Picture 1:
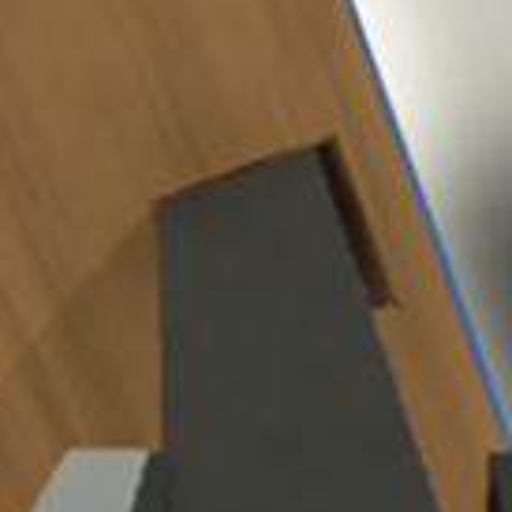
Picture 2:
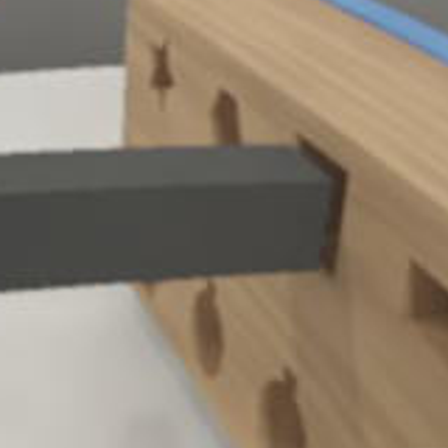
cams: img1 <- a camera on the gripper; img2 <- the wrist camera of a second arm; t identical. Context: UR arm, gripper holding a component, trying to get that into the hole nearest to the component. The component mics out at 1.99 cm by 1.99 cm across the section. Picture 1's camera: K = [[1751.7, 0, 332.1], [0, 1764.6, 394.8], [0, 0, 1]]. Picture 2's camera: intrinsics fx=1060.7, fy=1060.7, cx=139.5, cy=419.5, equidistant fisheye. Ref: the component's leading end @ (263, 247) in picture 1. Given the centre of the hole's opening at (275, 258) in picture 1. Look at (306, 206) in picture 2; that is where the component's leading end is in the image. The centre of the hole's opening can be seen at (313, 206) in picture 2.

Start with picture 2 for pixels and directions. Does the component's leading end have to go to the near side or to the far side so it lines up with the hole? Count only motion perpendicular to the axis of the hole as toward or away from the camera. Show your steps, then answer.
Picture 2: leading end at (306, 206), hole at (313, 206)
Picture 1: leading end at (263, 247), hole at (275, 258)
Let g be the gap along the axis, d the offset away from picture 2's camera, and s the offset downward in picture 2
s ≈ -0.1 mm
In picture 2 it looks 1.5 mm out along the axis: 0.89 g + 0.45 d = 1.5
In picture 1 it looks -1.5 mm out along the axis: 0.31 g - 0.73 d + 0.62 s = -1.5
Solving: g = 0.6 mm, d = 2.2 mm
Final answer: near side

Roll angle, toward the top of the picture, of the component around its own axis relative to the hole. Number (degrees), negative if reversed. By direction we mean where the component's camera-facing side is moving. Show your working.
Across its leading end, its midline runs from (299, 245) to (313, 165)
Matched to the hole, that would run from (300, 246) to (313, 165)
So it's rolled about 1° toward the bottom of the picture
Final answer: -1

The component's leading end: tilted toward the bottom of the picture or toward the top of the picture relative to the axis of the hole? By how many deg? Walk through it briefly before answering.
Leading end at (306, 206)
50 mm back along its center line: (70, 216)
If it were straight, that would be at (69, 224)
The difference has a component of 7.4 px toward the top of the picture
At about 5.24 px/mm, that's 7.4 / 5.24 = 1.4 mm
Its rear end leans asin(1.4 / 50) = 2° that way, so its leading end points toward the bottom of the picture
Final answer: down, 2°

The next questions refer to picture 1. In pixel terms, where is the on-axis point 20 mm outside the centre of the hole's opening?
(280, 313)

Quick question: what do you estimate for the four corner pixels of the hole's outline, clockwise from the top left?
(155, 207), (329, 141), (392, 307), (223, 370)

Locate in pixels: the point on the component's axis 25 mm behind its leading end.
(276, 315)

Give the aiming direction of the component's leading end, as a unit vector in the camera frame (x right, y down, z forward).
[-0.10, -0.37, 0.92]

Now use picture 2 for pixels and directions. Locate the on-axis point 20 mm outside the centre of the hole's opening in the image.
(223, 212)

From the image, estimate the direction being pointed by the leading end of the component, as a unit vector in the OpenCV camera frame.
[0.95, -0.11, 0.30]

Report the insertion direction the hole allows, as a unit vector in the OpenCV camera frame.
[0.95, -0.13, 0.27]

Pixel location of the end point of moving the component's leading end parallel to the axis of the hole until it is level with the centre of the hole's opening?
(309, 206)

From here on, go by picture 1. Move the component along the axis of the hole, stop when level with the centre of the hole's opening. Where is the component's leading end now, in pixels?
(262, 246)

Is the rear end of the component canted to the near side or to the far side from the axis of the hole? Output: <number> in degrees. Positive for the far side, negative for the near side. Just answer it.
0
